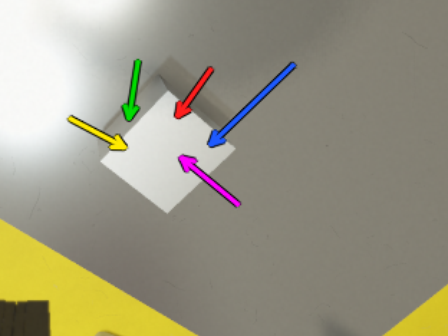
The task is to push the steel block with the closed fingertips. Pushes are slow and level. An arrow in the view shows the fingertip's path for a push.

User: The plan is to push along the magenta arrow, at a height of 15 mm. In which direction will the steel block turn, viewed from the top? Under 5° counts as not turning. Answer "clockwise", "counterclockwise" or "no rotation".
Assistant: no rotation
